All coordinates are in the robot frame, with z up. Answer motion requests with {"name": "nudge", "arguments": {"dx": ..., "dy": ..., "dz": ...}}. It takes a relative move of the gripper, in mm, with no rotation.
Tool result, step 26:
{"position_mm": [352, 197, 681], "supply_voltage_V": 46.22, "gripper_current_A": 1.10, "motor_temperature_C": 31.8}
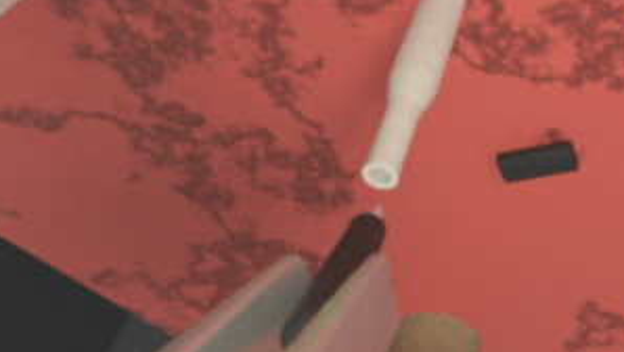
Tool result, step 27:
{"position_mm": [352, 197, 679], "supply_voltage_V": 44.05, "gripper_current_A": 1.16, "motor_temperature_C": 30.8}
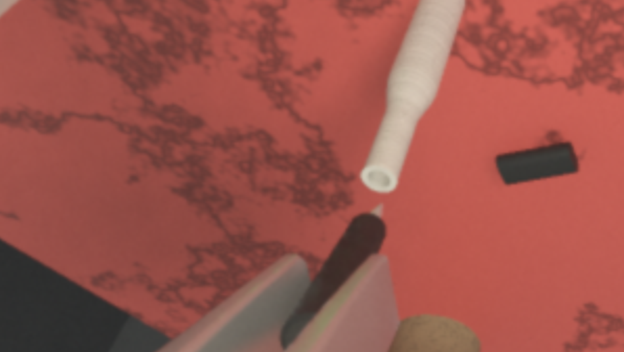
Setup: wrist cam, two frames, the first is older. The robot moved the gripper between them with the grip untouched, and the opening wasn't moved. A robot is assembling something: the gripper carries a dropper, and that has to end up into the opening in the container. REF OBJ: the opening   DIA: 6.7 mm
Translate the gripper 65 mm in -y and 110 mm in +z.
{"name": "nudge", "arguments": {"dx": 0, "dy": -65, "dz": 110}}
